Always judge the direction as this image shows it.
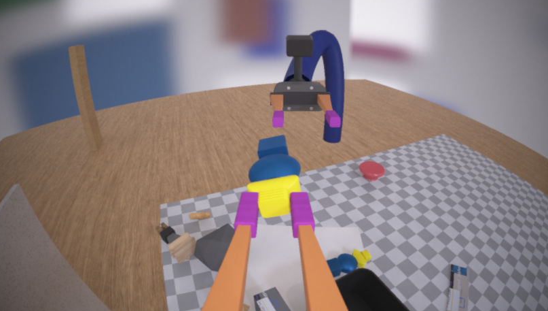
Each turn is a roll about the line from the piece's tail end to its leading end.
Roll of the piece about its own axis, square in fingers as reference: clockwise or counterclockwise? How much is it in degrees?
12 degrees counterclockwise

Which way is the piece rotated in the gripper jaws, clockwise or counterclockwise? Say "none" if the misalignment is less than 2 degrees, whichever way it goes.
counterclockwise

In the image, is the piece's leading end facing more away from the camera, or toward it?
away
